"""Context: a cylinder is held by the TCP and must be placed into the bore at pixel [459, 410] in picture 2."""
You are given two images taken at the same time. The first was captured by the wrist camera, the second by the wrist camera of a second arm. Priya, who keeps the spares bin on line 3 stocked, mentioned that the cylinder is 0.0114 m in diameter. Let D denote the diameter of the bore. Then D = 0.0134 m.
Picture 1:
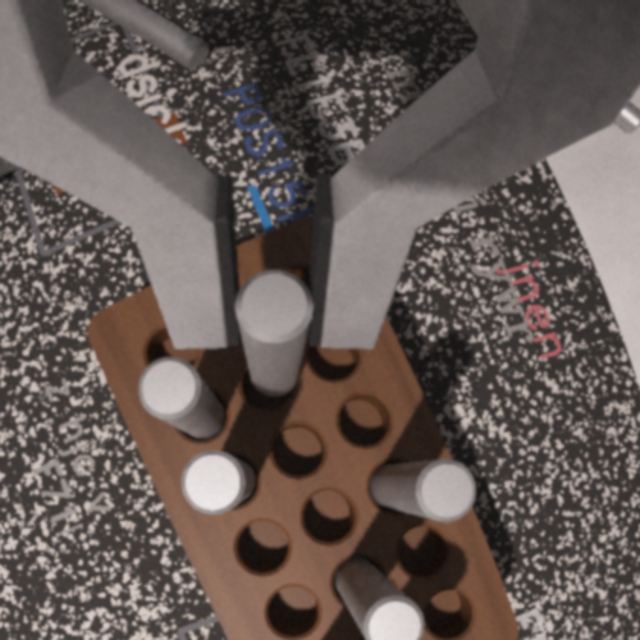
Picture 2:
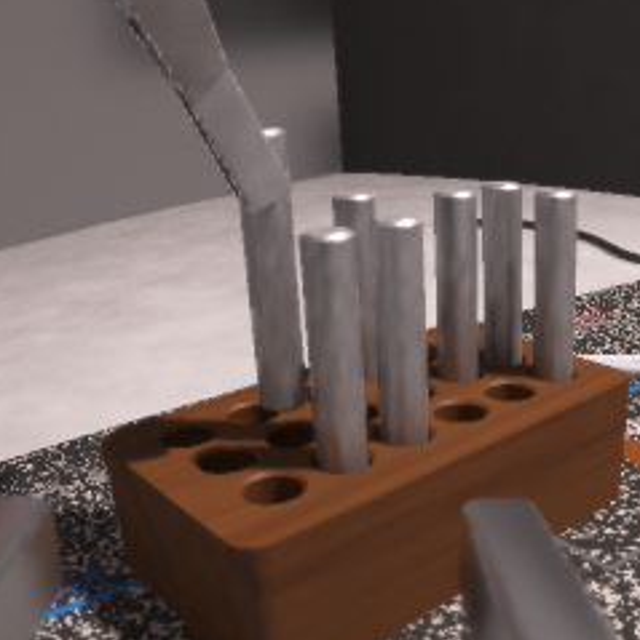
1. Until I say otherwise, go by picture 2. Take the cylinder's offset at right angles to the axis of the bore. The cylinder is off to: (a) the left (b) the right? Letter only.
a
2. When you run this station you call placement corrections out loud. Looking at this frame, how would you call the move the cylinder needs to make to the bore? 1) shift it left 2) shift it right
2
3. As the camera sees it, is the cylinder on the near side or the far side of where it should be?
the near side
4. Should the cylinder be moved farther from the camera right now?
Yes
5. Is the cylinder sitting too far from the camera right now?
No
